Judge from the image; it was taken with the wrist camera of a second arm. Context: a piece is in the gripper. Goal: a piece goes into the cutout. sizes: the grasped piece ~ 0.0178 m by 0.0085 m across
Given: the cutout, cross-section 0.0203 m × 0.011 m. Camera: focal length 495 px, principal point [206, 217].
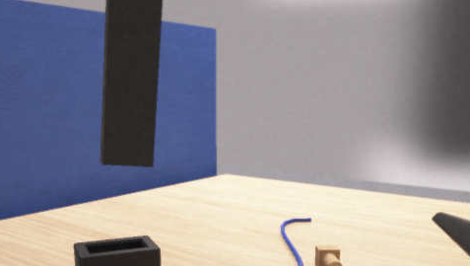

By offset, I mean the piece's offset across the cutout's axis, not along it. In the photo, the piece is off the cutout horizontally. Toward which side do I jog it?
The left side
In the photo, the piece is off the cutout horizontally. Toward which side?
The right side
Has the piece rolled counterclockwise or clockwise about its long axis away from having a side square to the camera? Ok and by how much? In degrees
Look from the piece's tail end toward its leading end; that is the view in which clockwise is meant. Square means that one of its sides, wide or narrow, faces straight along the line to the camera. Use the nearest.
counterclockwise, 9.1°
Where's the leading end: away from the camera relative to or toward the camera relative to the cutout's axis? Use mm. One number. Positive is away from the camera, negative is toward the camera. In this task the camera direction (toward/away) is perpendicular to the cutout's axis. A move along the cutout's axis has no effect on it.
3
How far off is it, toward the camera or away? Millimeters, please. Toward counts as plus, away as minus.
-3 mm
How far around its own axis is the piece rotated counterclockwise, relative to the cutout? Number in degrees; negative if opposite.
-2.8
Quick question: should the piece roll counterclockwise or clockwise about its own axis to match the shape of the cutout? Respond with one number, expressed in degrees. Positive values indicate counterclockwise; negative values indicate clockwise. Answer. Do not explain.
2.8
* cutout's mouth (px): [116, 245]
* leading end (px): [126, 164]
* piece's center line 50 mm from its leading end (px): [133, 17]
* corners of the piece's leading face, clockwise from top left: [100, 162], [148, 164], [153, 167], [102, 164]
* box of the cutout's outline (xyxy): [86, 238, 146, 253]
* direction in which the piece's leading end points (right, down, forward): [-0.08, 0.98, 0.20]
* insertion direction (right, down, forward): [0.01, 0.97, 0.24]
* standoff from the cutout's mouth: 29 mm
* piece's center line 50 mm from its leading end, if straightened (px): [119, 16]
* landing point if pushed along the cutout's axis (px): [130, 242]
